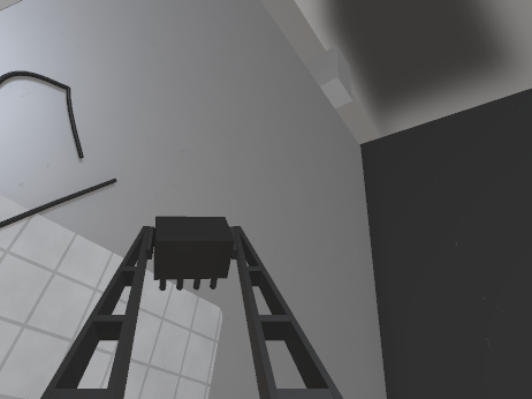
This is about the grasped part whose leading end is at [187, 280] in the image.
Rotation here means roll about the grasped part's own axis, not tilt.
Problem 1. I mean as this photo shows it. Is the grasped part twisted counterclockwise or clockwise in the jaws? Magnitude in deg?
6.8° counterclockwise

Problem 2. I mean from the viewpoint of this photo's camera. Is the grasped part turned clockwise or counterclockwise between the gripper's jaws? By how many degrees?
6.8° counterclockwise

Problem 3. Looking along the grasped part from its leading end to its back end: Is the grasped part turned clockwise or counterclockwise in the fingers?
clockwise

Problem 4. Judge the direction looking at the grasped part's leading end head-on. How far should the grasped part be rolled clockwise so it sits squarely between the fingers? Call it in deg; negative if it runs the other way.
-6.8
